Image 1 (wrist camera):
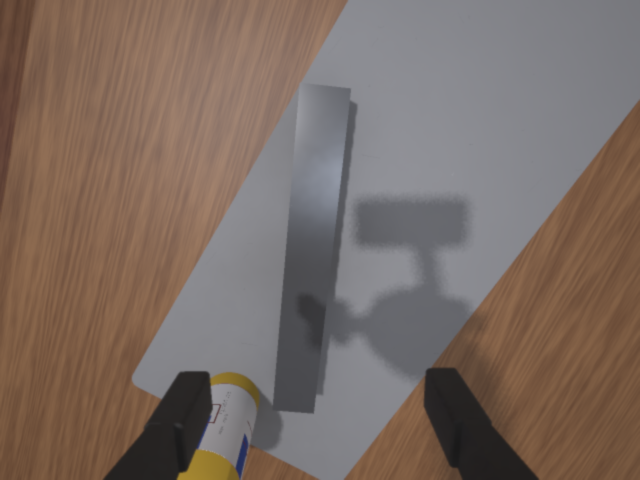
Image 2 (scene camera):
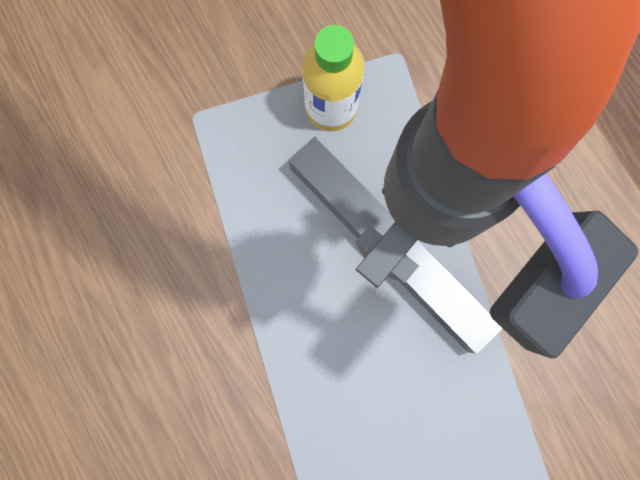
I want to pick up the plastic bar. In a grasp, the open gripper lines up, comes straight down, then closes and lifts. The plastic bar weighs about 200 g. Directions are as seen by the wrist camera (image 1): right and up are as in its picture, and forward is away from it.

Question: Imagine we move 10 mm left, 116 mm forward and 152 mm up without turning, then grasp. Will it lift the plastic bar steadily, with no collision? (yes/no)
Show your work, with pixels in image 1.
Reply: Open fingertips: (253, 72) and (354, 71)
Their height above the table: 14 mm
Way in: clear.
Between the pads: nothing. They close 4 mm to the side of it.
Answer: no
